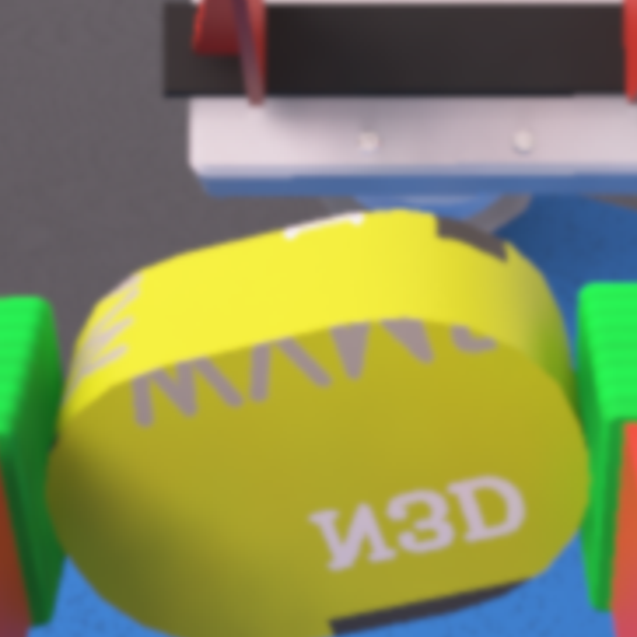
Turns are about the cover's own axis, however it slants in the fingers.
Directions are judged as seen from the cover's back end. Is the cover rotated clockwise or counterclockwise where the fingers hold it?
counterclockwise
